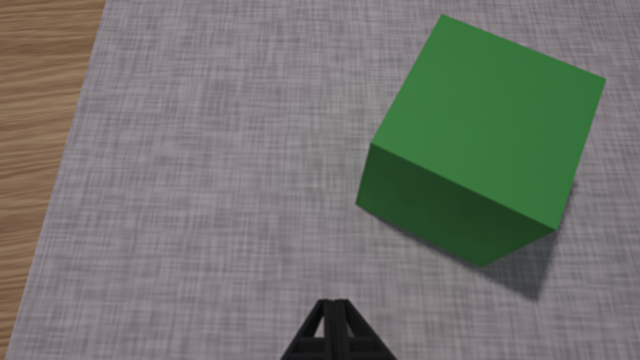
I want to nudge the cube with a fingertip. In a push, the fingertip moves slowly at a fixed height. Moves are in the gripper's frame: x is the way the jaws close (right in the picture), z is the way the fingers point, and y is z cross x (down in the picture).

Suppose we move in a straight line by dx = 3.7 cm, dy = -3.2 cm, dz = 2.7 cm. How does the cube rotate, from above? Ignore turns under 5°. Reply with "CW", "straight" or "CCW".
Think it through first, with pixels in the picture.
The push goes from (333, 307) to (429, 190).
In the picture, it goes mostly up.
The center of mass is at (463, 150). Projected to the push's height, it's at (451, 166).
The push's line passes through the center of mass.
Pushing up, through the center of mass, slides it with almost no turn.
Answer: straight

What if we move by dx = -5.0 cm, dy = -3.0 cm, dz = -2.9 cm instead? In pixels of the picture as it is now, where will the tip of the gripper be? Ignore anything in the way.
(135, 277)

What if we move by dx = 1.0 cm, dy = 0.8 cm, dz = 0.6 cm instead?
(361, 314)

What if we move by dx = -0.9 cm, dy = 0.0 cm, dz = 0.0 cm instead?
(306, 307)

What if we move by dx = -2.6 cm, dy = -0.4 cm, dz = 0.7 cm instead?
(258, 284)
